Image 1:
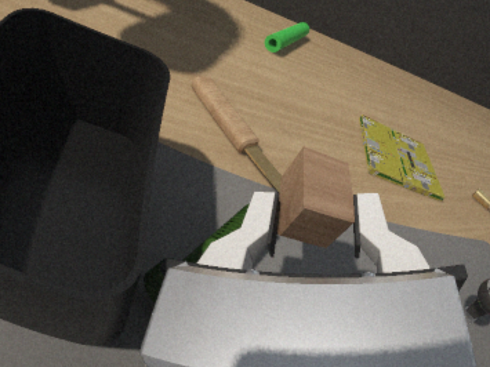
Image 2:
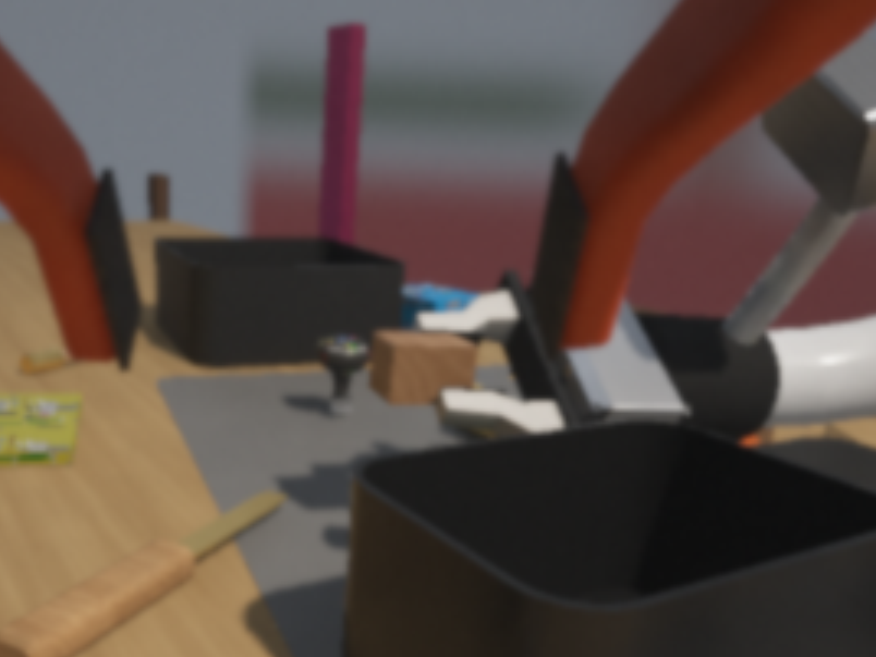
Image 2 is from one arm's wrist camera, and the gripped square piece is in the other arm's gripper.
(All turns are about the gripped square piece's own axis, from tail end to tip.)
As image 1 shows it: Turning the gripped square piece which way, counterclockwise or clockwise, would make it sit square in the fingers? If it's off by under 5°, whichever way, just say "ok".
Counterclockwise
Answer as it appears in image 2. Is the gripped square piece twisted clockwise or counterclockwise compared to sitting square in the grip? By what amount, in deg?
Counterclockwise, 31°
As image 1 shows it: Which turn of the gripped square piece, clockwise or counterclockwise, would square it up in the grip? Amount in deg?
Counterclockwise, 31°
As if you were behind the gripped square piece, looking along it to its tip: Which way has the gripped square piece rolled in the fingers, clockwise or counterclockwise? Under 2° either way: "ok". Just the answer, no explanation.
Clockwise
